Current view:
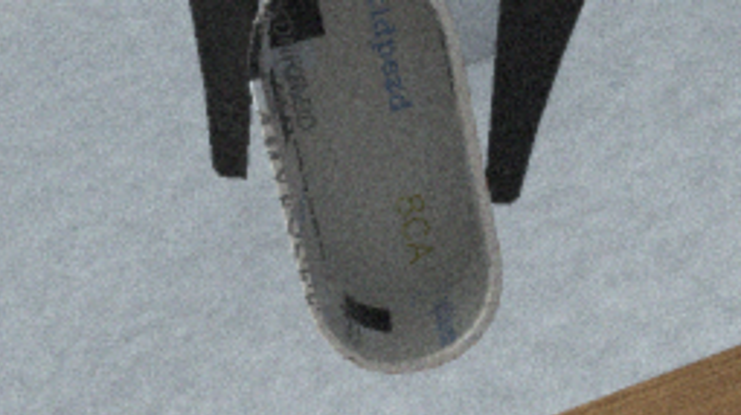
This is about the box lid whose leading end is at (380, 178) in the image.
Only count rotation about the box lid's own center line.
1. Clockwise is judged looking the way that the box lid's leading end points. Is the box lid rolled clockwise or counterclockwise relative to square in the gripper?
Clockwise
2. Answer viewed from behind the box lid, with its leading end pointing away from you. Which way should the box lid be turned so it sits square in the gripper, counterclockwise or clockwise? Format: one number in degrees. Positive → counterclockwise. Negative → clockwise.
18.5
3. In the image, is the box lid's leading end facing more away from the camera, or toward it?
Toward
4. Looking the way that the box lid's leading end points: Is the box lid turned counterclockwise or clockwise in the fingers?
Clockwise
